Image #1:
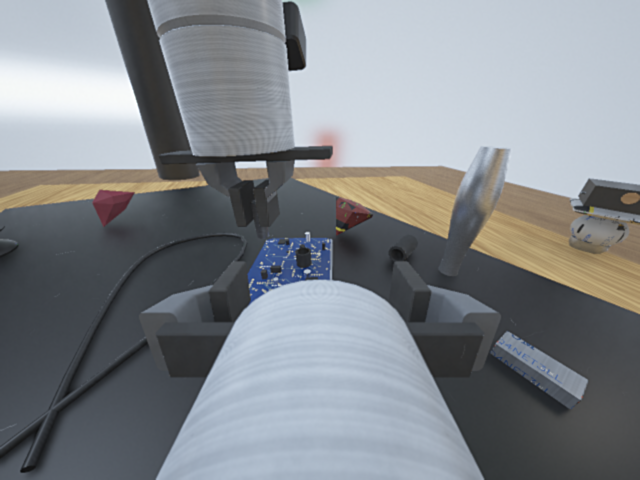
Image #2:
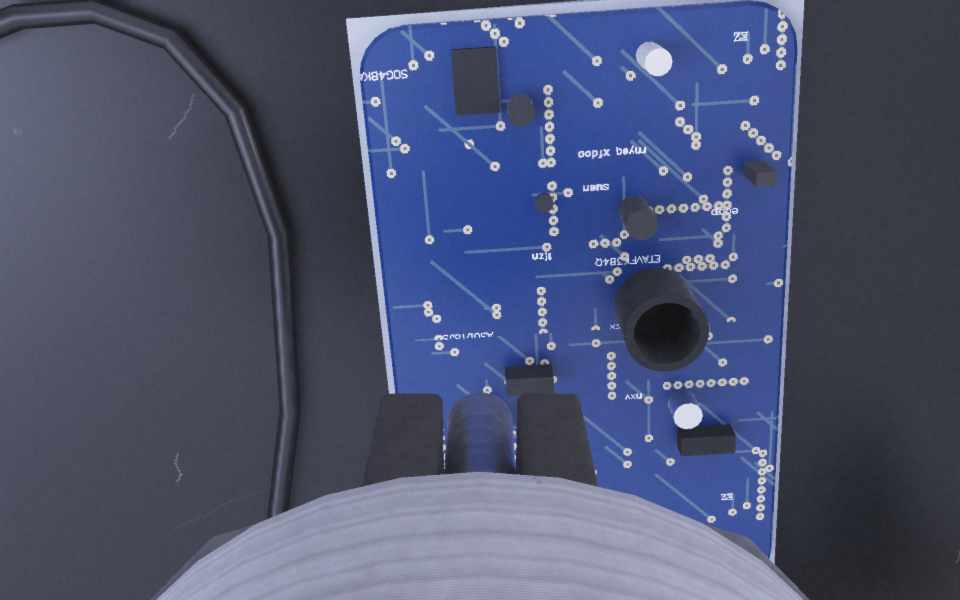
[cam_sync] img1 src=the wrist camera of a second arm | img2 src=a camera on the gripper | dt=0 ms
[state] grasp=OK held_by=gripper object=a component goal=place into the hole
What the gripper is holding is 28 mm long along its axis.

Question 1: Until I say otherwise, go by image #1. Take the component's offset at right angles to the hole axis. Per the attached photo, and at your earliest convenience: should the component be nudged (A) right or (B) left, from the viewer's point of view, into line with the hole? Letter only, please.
A
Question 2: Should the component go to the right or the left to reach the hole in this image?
The right
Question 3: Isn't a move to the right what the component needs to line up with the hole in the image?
Yes
